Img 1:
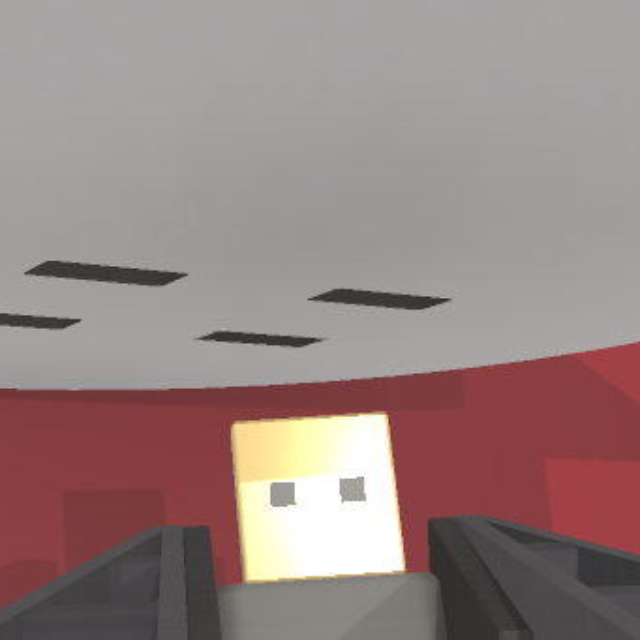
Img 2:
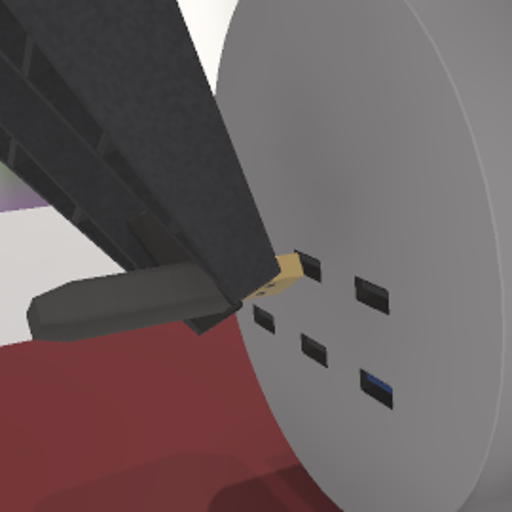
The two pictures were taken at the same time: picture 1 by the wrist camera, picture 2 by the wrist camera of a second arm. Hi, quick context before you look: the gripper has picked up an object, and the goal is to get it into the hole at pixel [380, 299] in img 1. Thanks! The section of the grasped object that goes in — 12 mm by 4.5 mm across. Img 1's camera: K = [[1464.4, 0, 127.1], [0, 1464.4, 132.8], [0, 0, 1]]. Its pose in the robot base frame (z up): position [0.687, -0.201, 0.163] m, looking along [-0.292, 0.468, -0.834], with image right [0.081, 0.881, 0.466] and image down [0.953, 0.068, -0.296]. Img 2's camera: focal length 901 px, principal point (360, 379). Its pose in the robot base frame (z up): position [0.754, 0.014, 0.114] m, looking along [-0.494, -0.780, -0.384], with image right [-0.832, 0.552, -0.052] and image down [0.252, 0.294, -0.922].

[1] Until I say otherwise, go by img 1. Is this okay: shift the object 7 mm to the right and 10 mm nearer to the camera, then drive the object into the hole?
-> No. That move goes the wrong way. Tilt the object's tail end 2.0° to the left, pivoting on its tip. Twist it 29.9° clockwise, as seen from its tail end. Shift the object 7 mm to the right and 10 mm further from the camera. Then push it straight in.
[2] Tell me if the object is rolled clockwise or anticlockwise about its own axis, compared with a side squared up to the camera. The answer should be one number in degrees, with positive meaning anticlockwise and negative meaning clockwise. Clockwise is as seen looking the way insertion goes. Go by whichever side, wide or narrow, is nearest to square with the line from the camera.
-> -5.3
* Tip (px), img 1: (307, 420)
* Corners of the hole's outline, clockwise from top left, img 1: (304, 300), (338, 288), (455, 299), (419, 310)
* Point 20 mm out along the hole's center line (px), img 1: (400, 539)
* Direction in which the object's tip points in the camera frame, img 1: [-0.06, -0.94, 0.33]
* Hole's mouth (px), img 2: (371, 295)
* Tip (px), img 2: (289, 273)
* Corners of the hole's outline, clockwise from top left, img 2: (354, 275), (388, 290), (389, 316), (355, 299)
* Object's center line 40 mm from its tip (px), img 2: (79, 311)
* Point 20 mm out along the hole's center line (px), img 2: (274, 316)
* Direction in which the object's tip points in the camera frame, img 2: [0.85, -0.22, 0.47]
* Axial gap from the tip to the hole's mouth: 11 mm
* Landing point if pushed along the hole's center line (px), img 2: (341, 262)
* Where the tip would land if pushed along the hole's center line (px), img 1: (298, 279)
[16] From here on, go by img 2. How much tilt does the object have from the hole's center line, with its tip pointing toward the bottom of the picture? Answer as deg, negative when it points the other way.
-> +1.0
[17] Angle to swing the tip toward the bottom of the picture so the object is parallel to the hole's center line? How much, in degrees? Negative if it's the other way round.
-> -1.0
